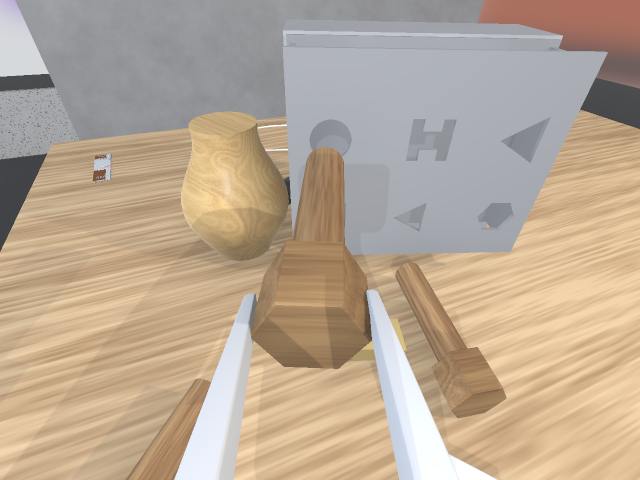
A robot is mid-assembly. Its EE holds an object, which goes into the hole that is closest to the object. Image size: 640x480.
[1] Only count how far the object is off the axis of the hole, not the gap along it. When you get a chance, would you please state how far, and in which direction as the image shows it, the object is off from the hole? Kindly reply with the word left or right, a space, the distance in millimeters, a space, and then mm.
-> left 4 mm

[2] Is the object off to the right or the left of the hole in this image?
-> The left

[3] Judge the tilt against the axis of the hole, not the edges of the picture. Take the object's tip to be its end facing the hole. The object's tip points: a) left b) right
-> b

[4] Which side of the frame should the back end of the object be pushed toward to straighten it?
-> Right
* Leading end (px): (325, 165)
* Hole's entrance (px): (330, 140)
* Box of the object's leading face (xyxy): [306, 147, 344, 182]
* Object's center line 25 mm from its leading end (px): (322, 194)
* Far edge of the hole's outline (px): (332, 160)
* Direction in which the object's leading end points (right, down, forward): [0.04, -0.65, 0.76]
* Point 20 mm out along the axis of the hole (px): (333, 157)
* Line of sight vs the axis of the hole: 22°
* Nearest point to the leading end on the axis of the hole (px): (334, 164)
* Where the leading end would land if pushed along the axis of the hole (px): (322, 141)
